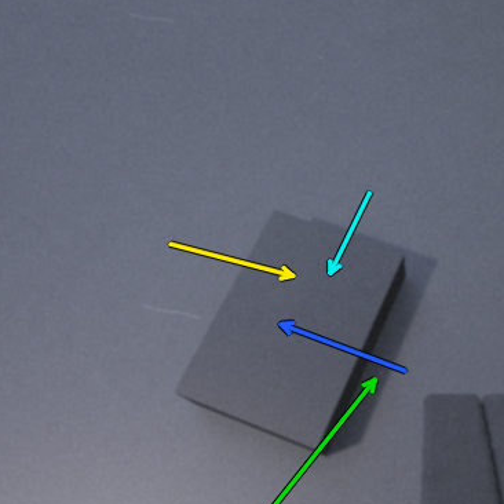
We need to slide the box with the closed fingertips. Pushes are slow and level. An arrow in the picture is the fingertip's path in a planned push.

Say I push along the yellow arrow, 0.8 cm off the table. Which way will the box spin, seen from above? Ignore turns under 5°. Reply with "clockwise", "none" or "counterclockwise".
clockwise
